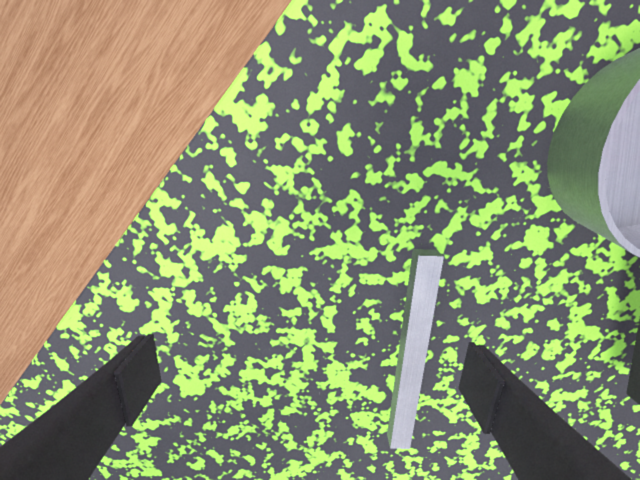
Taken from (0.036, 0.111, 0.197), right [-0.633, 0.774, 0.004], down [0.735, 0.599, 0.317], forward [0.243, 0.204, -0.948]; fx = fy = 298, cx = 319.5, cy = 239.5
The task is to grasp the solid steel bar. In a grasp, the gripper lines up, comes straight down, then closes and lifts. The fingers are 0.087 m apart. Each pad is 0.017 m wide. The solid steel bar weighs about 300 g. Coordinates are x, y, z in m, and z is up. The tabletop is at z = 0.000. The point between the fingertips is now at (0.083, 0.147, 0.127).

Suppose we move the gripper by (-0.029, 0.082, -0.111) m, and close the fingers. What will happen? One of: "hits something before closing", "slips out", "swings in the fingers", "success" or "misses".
misses
